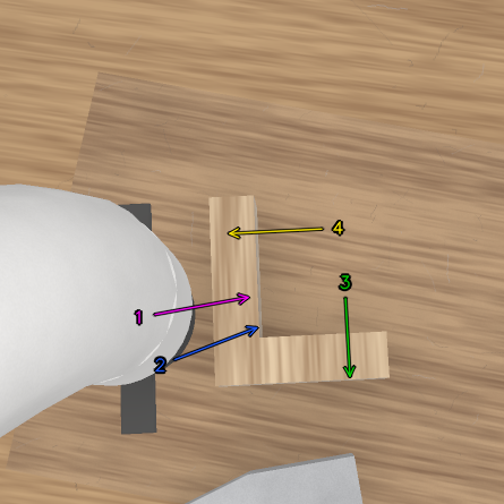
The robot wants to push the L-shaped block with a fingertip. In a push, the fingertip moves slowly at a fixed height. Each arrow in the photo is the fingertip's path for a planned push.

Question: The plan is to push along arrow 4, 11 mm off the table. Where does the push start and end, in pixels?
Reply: From (322, 229) to (229, 233)

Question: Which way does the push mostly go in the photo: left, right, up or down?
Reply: left

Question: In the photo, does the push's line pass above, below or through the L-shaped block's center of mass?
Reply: Above it

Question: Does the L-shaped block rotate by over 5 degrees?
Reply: Yes
